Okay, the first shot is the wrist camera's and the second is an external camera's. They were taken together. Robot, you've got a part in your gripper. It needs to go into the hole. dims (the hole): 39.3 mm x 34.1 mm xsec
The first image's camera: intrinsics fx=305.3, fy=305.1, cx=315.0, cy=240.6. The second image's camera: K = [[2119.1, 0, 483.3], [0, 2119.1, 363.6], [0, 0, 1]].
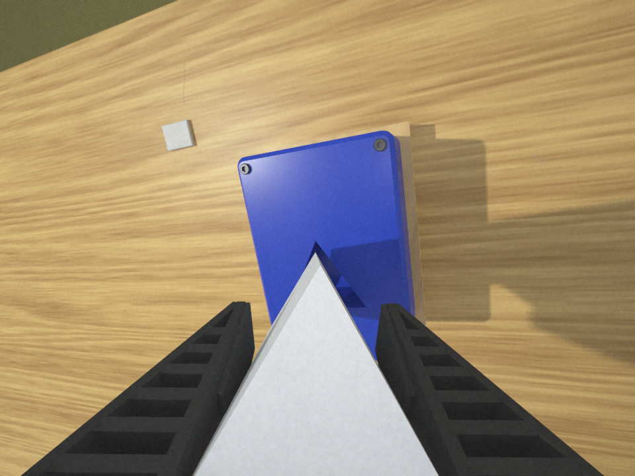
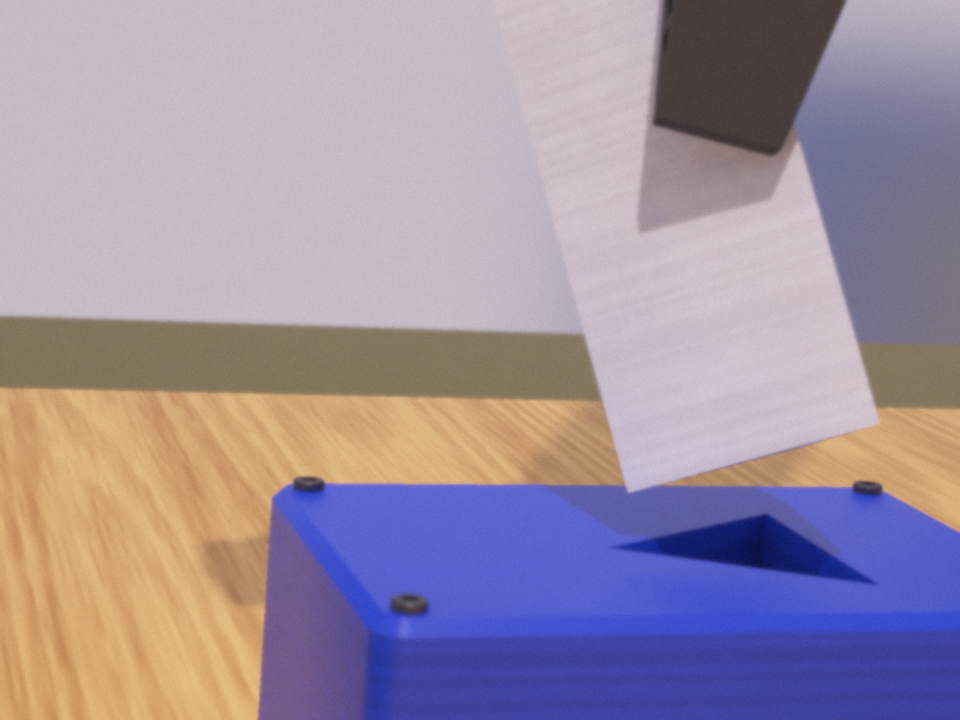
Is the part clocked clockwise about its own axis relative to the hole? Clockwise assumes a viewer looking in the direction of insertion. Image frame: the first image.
yes
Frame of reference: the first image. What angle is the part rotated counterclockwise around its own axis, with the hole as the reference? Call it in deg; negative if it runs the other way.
-8
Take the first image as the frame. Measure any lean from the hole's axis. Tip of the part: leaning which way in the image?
Left
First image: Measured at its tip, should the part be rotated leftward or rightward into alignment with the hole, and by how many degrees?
Rightward, 17°
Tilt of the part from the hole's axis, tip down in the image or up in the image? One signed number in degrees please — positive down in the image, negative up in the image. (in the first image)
+17
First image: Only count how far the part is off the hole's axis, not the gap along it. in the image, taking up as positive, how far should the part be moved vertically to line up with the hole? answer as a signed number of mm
+1.5 mm
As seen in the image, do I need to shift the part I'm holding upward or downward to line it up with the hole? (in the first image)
upward
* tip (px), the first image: [314, 302]
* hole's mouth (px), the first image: [323, 286]
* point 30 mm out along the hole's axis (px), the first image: [301, 317]
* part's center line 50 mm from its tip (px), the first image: [315, 335]
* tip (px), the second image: [770, 454]
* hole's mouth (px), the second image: [750, 547]
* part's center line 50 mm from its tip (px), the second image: [678, 130]
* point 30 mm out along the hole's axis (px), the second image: [771, 348]
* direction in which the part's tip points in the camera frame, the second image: [0.26, 0.96, -0.09]
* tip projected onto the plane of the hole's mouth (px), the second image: [760, 547]
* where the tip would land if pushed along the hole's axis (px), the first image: [323, 289]
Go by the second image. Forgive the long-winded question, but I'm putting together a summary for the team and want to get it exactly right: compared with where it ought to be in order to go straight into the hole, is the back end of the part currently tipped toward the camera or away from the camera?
Away
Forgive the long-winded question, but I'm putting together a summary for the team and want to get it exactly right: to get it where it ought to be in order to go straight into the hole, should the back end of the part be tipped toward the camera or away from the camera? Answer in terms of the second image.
Toward
